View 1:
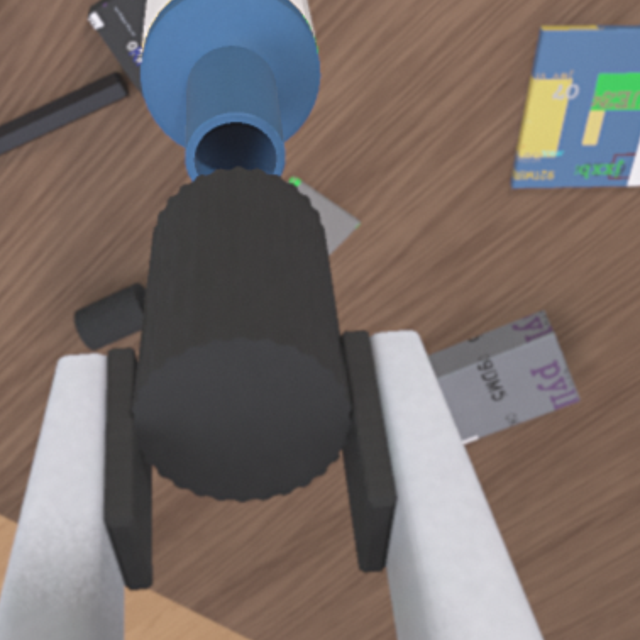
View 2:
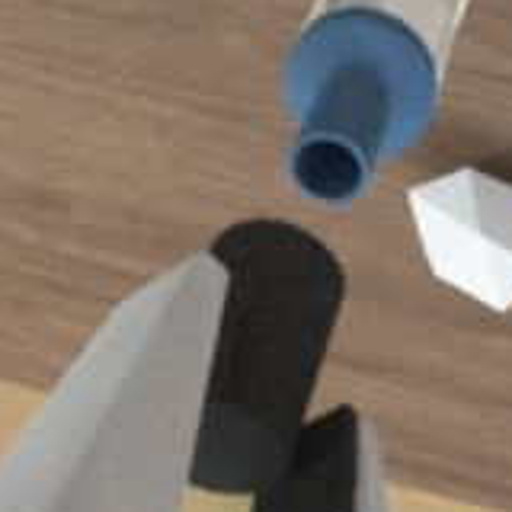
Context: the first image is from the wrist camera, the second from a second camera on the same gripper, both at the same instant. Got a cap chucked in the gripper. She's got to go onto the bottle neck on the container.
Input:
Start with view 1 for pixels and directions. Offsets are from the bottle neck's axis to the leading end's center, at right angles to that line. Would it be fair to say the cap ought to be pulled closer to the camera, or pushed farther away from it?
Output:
pushed

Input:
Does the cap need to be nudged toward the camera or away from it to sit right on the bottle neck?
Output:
Away from it

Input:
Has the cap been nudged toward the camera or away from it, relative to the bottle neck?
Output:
Toward it

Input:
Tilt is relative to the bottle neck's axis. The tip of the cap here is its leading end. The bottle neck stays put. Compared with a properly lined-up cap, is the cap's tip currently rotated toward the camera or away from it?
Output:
The tip is rotated 2° away from the camera.

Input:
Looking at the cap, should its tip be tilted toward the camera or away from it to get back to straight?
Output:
toward

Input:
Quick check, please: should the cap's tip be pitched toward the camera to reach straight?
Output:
Yes
